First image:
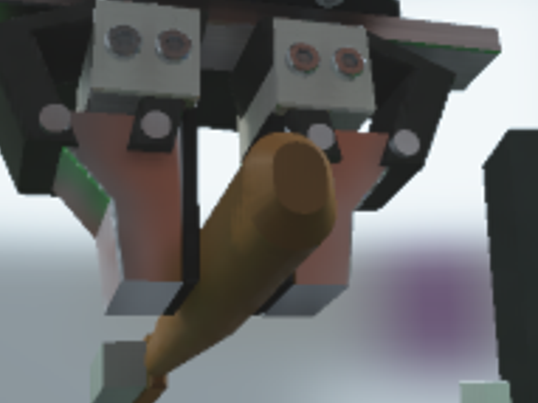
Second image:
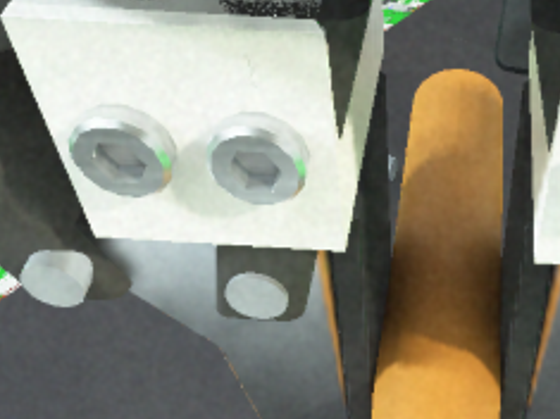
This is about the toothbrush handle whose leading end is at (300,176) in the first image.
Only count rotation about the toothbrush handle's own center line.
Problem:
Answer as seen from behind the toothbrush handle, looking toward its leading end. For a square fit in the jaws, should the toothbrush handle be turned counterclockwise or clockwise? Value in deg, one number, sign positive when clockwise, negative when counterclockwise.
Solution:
-2.0
